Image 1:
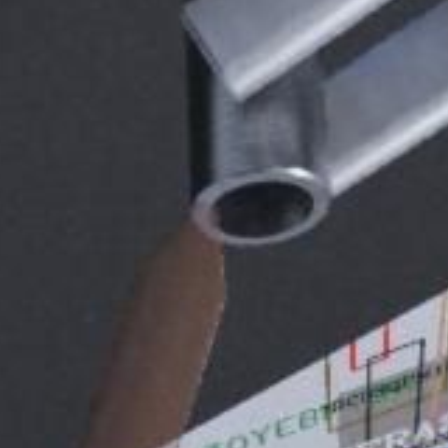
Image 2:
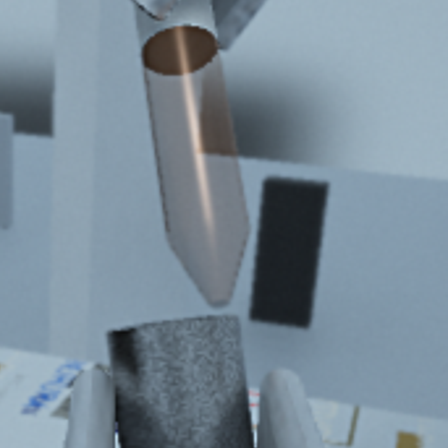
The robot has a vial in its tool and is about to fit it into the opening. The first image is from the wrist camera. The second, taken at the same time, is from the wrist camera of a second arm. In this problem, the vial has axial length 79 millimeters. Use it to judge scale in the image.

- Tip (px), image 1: [205, 207]
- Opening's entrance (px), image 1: [260, 210]
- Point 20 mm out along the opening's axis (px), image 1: [268, 362]
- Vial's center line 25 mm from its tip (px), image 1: [141, 405]
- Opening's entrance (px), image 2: [171, 322]
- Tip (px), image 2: [219, 304]
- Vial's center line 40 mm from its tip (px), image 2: [179, 48]
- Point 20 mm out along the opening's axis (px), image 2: [151, 162]
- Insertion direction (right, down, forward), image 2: [0.12, 0.99, 0.00]
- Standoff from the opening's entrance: 1.7 mm
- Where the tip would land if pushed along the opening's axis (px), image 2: [221, 317]
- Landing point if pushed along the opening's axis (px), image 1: [205, 194]
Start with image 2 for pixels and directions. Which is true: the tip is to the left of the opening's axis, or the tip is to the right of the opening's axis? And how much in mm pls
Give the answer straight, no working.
Right, 6.2 mm
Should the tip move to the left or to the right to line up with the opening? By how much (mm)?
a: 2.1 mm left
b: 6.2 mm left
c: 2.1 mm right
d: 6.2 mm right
b
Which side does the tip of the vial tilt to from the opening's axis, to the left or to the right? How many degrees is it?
Right, 1°
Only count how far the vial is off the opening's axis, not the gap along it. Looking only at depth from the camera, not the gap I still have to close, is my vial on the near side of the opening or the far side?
It's on the far side.
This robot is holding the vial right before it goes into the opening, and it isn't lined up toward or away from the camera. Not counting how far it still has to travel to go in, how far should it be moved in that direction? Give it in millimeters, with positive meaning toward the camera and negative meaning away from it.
+5.0 mm
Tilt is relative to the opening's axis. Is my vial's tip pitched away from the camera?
No.
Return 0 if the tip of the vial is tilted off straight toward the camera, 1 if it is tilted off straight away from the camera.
0
